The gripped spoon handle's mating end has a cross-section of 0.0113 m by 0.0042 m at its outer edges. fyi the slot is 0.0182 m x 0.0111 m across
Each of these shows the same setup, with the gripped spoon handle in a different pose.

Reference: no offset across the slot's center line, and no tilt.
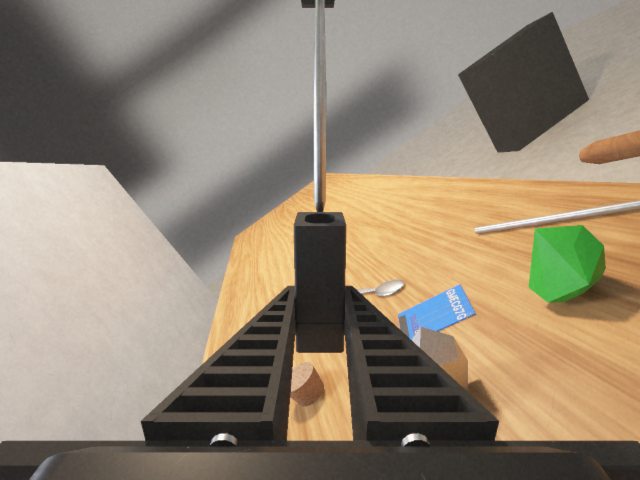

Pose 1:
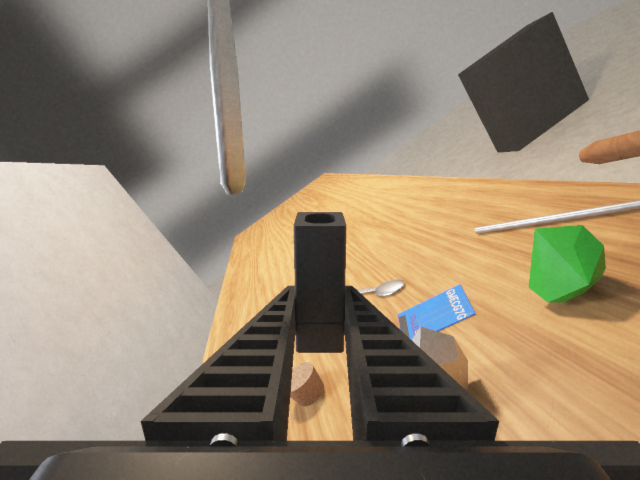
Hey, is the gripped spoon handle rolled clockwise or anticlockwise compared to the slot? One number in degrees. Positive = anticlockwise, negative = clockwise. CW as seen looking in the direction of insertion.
-29.4
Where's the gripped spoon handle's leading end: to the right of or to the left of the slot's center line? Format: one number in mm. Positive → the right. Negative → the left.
-30.8
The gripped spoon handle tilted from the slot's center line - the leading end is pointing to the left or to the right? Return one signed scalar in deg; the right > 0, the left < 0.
1.2
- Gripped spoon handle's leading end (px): [234, 193]
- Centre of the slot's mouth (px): [320, 218]
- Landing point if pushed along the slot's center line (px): [236, 218]
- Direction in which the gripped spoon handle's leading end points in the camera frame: [0.02, 0.97, 0.26]

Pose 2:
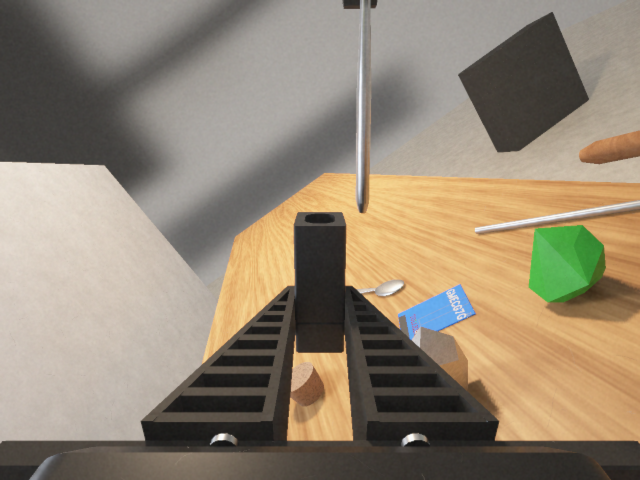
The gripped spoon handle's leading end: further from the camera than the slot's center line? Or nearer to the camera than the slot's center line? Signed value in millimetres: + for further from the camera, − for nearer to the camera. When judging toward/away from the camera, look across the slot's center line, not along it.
1.6
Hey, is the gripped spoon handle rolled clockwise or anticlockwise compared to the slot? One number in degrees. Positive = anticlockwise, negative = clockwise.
0.0
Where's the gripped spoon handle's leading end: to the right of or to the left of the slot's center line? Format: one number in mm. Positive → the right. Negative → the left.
15.5
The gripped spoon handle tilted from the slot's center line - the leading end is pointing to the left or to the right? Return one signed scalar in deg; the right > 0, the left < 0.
1.0
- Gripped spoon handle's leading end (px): [362, 211]
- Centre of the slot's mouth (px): [320, 218]
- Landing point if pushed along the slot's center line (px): [361, 217]
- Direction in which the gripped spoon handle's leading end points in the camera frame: [0.02, 0.96, 0.28]

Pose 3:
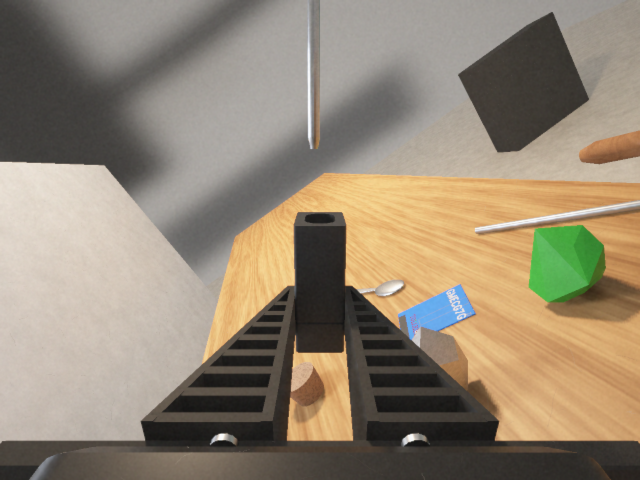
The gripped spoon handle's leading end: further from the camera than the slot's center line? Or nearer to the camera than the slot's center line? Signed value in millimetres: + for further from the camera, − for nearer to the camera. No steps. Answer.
1.1
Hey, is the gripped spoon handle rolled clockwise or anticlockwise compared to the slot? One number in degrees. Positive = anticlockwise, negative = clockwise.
0.0
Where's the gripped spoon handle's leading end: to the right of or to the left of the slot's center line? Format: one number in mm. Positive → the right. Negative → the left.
-2.0
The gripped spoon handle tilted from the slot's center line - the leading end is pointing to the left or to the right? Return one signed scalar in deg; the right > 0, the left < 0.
0.0
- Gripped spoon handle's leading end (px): [314, 148]
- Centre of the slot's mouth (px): [320, 218]
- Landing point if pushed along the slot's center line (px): [314, 217]
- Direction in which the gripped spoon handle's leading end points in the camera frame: [0.00, 0.97, 0.26]

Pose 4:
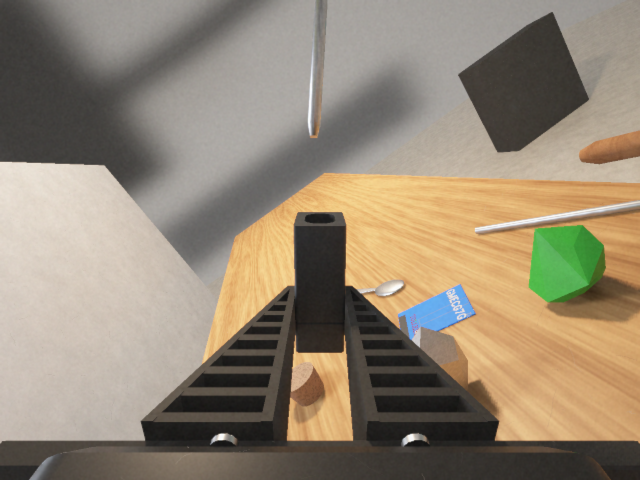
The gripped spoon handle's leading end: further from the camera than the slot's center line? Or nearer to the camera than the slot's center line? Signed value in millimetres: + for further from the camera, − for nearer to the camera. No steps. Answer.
-3.5
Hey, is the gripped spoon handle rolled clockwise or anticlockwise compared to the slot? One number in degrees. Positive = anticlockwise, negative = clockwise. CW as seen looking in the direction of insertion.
0.0
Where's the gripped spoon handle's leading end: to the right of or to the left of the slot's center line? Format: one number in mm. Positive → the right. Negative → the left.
-2.2
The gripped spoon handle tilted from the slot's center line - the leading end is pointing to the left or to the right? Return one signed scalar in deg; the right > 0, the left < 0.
-3.5
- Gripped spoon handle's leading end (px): [313, 136]
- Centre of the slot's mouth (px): [320, 218]
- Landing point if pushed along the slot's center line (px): [313, 220]
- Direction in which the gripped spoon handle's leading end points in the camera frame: [-0.06, 0.99, 0.14]

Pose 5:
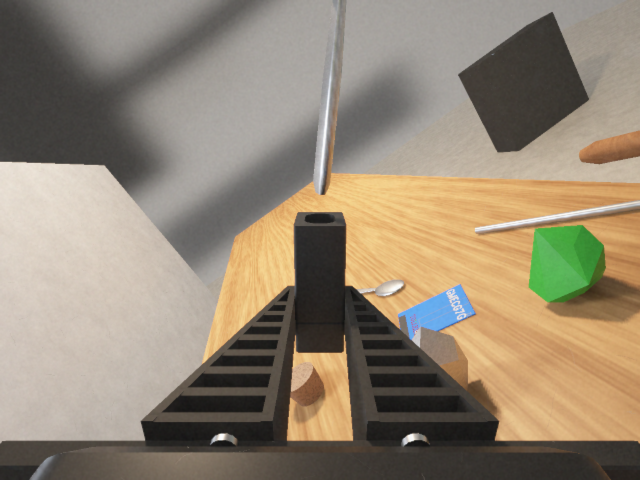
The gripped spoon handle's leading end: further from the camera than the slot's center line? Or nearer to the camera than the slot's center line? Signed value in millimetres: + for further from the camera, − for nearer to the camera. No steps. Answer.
5.3
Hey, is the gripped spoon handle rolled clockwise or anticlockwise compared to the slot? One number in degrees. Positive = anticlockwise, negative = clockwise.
17.8
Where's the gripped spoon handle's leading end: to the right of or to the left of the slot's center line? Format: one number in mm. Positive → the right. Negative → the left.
0.1
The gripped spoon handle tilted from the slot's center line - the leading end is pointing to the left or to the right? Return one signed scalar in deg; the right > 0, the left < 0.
-5.6
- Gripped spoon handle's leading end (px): [320, 193]
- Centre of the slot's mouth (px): [320, 218]
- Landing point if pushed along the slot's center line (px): [320, 215]
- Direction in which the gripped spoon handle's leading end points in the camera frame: [-0.10, 0.96, 0.28]

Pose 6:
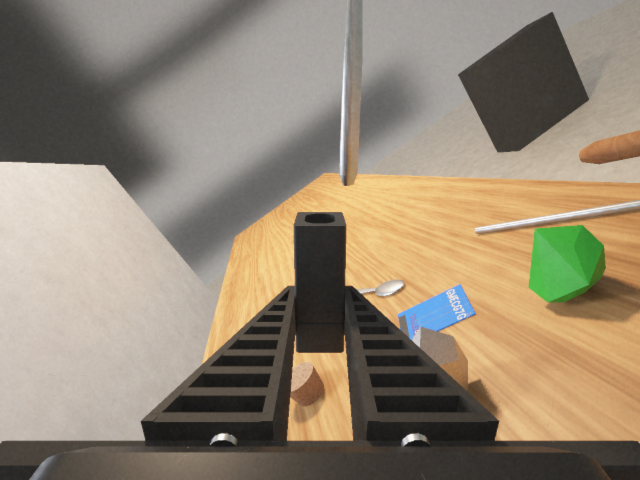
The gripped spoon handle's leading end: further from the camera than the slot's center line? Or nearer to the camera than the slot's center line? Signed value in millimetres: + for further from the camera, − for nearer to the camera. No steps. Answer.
3.7
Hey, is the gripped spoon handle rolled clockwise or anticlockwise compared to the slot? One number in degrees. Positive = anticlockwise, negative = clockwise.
-24.9
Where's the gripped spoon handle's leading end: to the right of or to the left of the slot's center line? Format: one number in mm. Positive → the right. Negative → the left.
10.4
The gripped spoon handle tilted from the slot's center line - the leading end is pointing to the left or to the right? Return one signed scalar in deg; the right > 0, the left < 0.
-0.9
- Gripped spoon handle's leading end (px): [348, 185]
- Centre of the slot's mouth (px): [320, 218]
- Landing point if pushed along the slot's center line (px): [347, 216]
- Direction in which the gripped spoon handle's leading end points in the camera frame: [-0.02, 0.97, 0.26]

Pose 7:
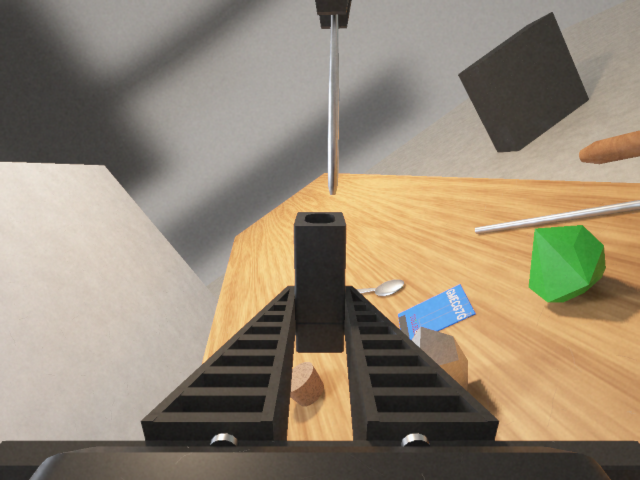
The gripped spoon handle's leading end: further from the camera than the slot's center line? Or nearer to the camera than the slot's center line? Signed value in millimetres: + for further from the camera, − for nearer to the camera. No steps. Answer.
30.8
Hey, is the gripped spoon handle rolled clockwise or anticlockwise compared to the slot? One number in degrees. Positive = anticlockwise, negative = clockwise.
-4.9
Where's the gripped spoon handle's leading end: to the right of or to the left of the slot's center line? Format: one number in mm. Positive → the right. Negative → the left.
5.3
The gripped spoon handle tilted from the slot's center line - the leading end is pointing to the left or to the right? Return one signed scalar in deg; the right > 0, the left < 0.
0.0
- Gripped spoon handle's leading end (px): [333, 194]
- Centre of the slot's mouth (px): [320, 218]
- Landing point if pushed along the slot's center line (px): [332, 204]
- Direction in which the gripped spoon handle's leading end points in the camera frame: [0.00, 0.96, 0.26]
